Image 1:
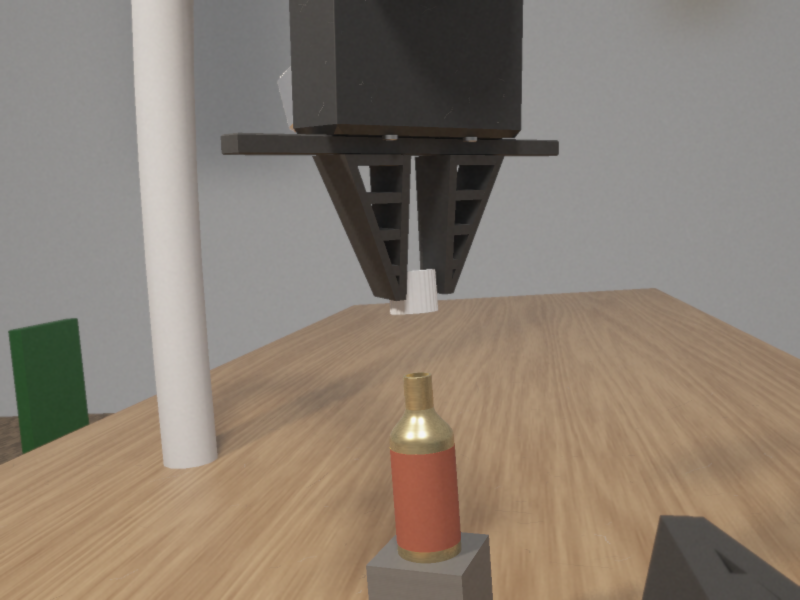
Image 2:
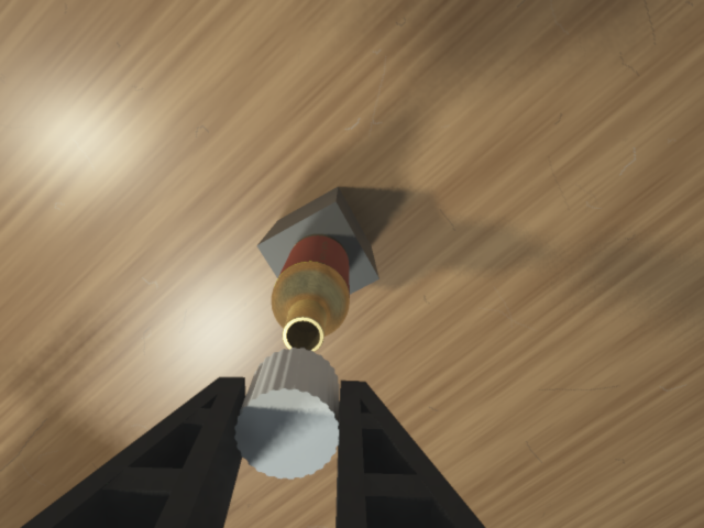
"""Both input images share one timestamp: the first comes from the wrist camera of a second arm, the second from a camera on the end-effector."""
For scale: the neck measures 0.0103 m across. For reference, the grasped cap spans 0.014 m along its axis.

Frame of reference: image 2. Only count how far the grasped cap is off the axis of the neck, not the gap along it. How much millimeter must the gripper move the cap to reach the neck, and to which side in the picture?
1 mm to the left

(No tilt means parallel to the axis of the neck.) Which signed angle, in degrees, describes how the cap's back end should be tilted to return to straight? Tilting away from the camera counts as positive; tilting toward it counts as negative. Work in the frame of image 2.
+1.9°

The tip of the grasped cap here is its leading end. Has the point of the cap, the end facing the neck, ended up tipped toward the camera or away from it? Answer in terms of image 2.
Away from it

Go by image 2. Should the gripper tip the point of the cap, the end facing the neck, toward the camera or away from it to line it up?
Toward the camera
